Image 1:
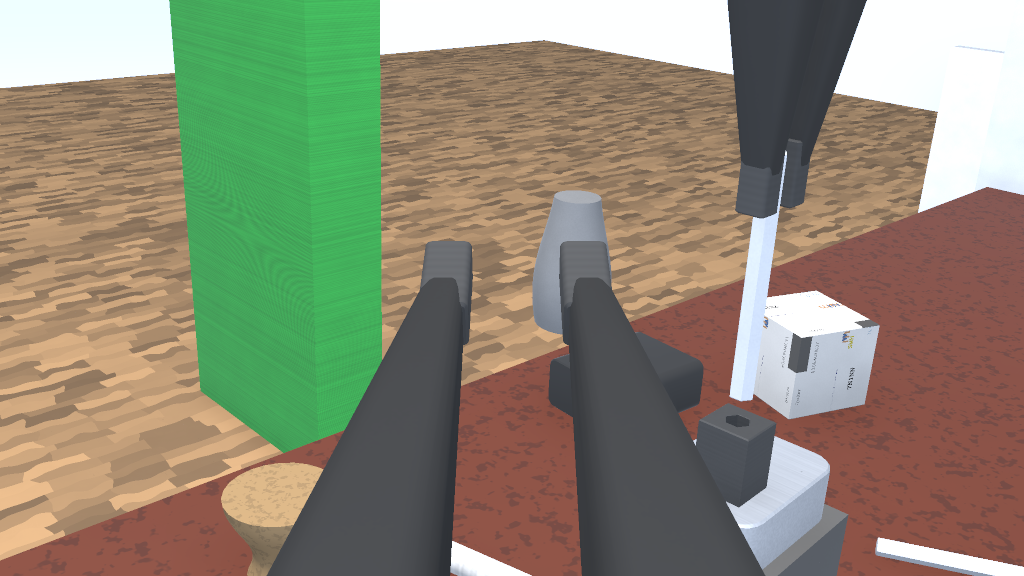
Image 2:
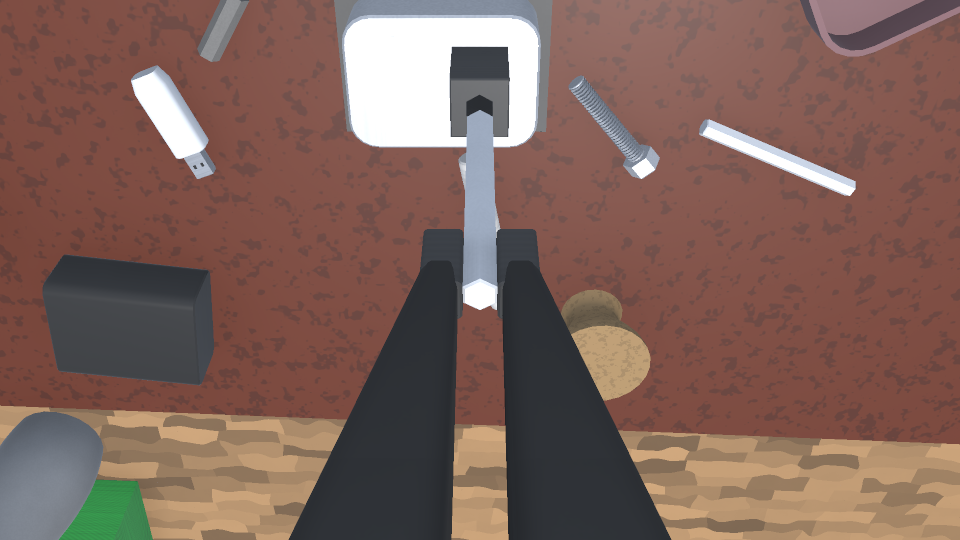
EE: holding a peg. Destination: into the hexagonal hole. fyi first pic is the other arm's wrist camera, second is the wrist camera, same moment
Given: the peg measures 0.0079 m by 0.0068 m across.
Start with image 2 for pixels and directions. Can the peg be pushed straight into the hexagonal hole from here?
Yes. It's lined up and straight, so slide it straight in.
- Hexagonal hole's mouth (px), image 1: (737, 420)
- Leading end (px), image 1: (741, 396)
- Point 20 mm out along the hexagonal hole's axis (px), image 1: (746, 362)
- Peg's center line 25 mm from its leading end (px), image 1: (751, 321)
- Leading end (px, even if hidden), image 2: (480, 122)
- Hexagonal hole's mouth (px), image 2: (479, 108)
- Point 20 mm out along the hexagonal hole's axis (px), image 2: (479, 142)
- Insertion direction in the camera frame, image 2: [0.00, -0.58, 0.81]
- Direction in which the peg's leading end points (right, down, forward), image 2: [0.00, -0.59, 0.81]
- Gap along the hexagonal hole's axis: 8.4 mm
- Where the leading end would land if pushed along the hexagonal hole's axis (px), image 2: (480, 108)
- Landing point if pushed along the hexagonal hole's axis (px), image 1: (737, 420)
